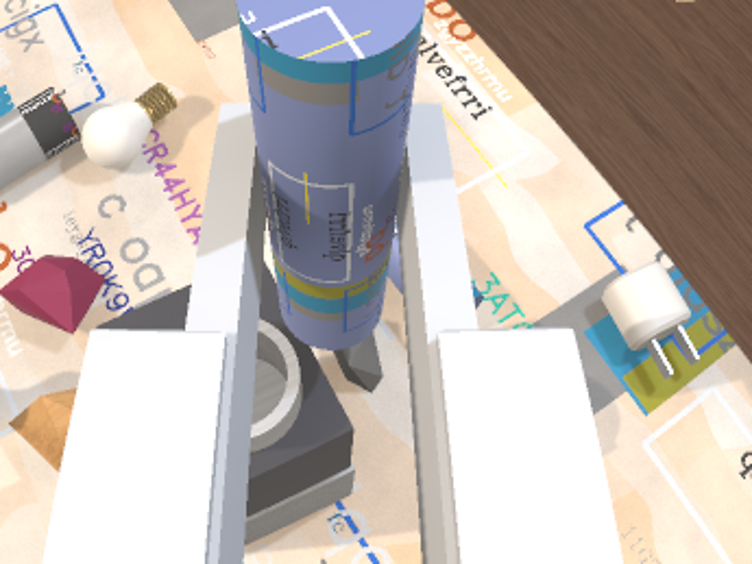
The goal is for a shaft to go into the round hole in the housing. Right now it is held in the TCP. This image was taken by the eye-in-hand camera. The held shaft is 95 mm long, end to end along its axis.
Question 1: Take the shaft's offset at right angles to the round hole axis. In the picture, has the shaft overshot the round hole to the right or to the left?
It has overshot to the right.
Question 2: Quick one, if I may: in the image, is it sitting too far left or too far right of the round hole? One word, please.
right
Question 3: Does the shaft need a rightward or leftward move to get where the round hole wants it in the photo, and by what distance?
Leftward, 24.2 mm
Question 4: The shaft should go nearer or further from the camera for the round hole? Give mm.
Nearer, 11.0 mm.
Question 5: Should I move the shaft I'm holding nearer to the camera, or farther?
I should move it nearer.
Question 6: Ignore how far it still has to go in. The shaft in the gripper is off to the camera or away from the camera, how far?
Away from the camera, 11.0 mm.
